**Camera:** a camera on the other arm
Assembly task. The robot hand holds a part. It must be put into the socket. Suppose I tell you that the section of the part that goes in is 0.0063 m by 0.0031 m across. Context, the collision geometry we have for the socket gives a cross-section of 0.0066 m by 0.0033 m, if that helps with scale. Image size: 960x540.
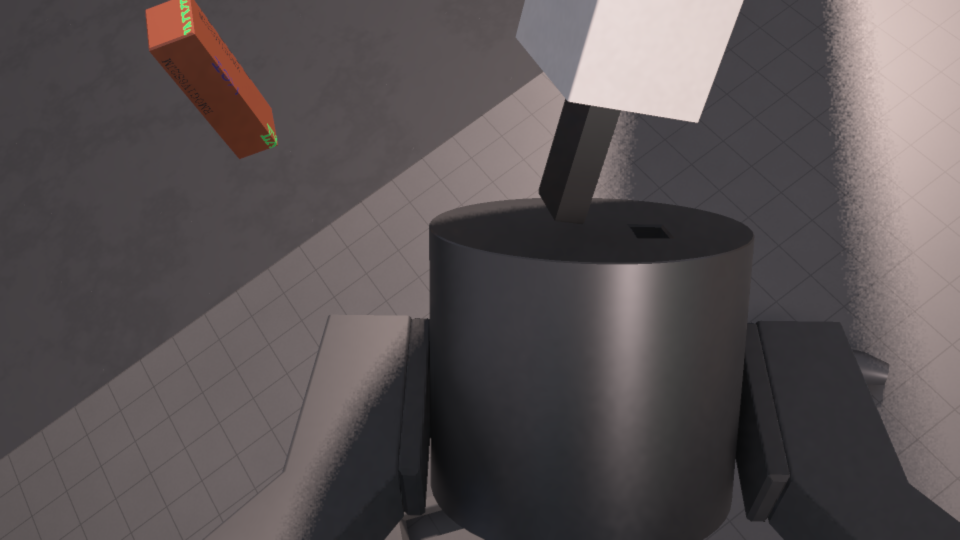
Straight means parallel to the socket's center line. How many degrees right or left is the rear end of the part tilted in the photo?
14.9° right.
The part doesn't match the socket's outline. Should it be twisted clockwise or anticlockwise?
clockwise
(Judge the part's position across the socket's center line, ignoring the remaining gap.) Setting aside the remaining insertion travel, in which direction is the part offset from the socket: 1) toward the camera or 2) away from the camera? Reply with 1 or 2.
1
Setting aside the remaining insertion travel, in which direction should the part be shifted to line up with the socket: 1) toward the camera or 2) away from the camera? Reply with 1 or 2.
2
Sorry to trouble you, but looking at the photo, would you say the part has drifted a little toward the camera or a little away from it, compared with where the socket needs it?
toward
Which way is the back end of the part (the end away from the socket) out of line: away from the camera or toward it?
Toward it
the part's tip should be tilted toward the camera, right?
yes
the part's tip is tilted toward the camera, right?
no
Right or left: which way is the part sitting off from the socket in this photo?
left
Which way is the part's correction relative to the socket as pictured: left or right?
Right
